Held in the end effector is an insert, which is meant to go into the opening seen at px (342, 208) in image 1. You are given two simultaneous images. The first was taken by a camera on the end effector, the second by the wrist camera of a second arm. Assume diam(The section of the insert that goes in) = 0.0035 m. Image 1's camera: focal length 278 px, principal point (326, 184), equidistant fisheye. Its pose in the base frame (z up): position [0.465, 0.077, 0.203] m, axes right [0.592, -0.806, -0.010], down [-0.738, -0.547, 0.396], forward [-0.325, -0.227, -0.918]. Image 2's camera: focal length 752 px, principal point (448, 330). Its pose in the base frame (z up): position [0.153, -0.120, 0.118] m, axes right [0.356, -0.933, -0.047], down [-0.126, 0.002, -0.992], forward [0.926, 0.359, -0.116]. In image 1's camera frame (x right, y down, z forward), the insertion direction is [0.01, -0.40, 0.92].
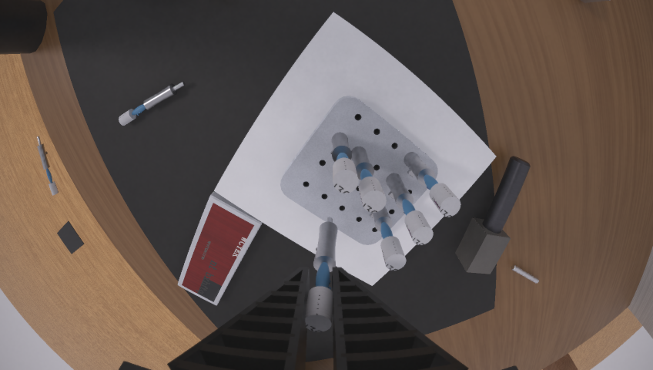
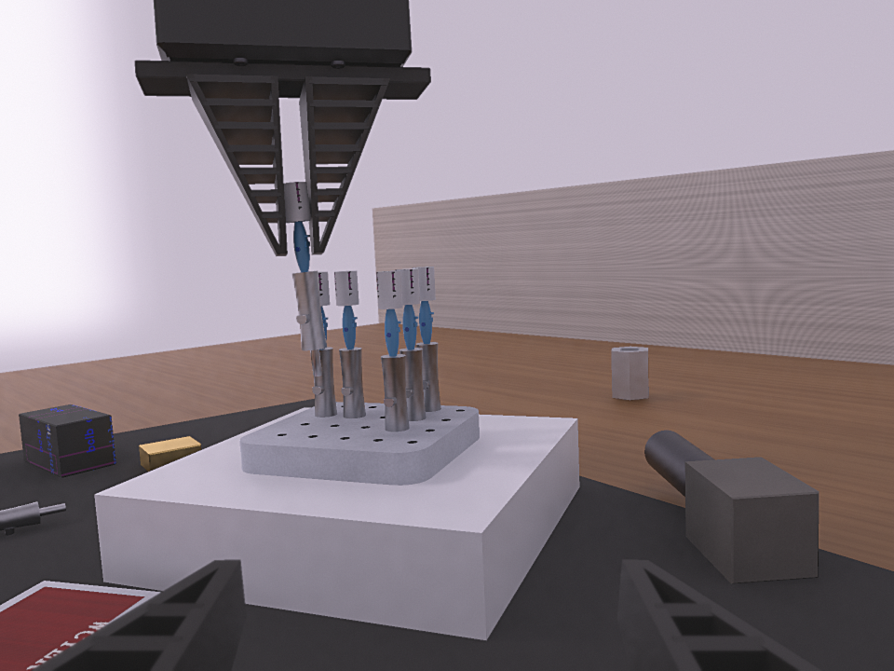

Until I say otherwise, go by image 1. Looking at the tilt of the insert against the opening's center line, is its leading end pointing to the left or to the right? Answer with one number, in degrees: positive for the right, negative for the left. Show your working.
Leading end at (329, 219)
50 mm back along its center line: (322, 279)
If it were straight, that would be at (329, 281)
The difference has a component of 6.7 px to the left
At about 2.46 px/mm, that's 6.7 / 2.46 = 2.7 mm
Its back end leans asin(2.7 / 50) = 3° that way, so its leading end points to the right
=> 3
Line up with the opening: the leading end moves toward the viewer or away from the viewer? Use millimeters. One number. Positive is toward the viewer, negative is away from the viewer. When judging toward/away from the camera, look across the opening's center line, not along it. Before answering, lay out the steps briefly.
Image 1: leading end at (329, 219), opening at (342, 208)
Image 2: leading end at (317, 375), opening at (344, 438)
Let g be the gap along the axis, d the offset away from image 1's camera, and s the offset to the right in image 1
s ≈ -7.8 mm
In image 1 it looks 5.8 mm out along the axis: 0.47 g + 0.88 d + 0.04 s = 5.8
In image 2 it looks 24.6 mm out along the axis: 0.97 g - 0.24 d + 0.04 s = 24.6
Solving: g = 24.2 mm, d = -6.0 mm
=> -6.0
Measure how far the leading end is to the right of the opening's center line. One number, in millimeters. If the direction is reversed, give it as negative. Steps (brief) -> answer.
Leading end at (329, 219), opening at (342, 208)
Gap along the axis ≈ 24.2 mm
Pushed straight in, it lands at (329, 200)
Its miss has a component of 12.2 px to the left
Scale that way ≈ 1.56 px/mm
Offset = 12.2 / 1.56 = 7.8 mm
=> -7.8
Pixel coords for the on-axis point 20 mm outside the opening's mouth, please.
(343, 224)
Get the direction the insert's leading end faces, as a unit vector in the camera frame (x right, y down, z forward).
[0.07, -0.38, 0.92]
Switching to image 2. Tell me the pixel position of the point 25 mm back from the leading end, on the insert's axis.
(309, 311)
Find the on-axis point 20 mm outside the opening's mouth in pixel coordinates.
(341, 387)
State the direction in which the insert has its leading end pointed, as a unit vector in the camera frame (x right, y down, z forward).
[0.10, 0.99, 0.12]
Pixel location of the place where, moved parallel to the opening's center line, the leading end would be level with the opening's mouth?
(322, 437)
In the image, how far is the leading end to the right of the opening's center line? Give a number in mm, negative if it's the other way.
-8.7
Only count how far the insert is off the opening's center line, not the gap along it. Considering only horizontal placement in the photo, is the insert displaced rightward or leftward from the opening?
It's displaced leftward.
